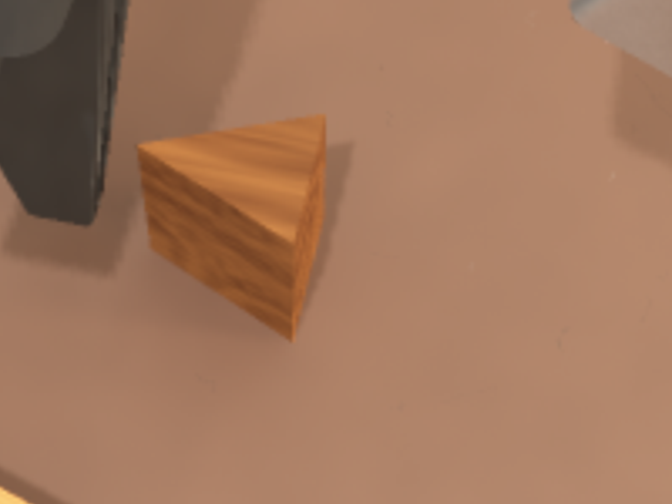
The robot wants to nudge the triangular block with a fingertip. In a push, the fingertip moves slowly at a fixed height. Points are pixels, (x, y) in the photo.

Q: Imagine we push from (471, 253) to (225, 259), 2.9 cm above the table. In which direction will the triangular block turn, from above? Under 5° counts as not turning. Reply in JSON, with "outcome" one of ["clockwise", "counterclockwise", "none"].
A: {"outcome": "clockwise"}
